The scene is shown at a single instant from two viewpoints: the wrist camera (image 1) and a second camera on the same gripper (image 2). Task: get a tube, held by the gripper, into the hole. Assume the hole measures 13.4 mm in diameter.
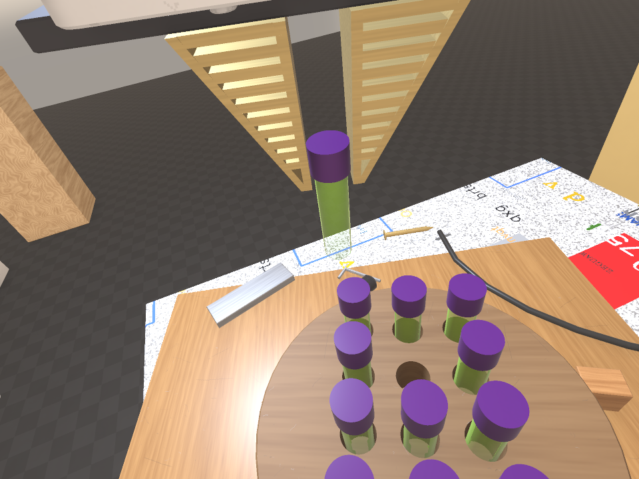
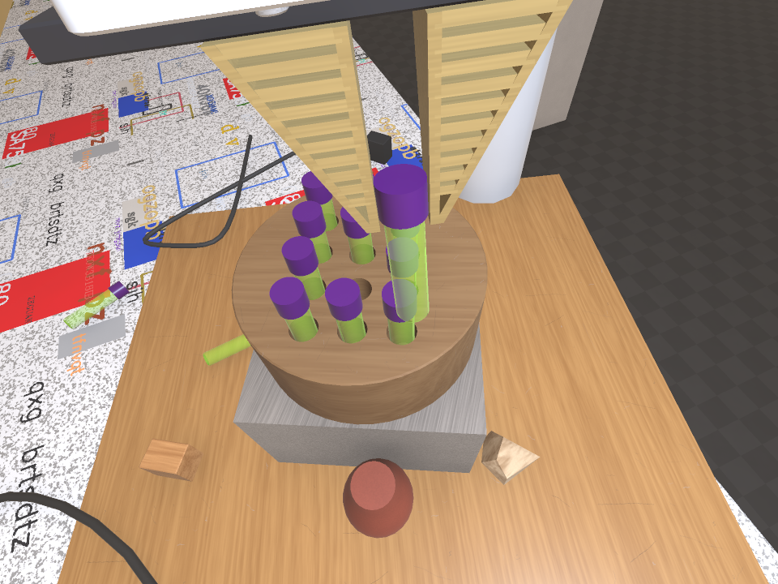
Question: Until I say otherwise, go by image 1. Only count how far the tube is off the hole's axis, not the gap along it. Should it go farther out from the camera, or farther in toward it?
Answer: Farther in toward the camera, 36.1 mm.
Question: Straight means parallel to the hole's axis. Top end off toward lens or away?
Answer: toward
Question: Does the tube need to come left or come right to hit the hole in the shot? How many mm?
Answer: Right, 26.3 mm
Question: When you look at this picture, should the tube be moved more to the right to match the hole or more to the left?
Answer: right
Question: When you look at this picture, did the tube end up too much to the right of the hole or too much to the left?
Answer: left
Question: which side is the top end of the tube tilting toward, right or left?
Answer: right
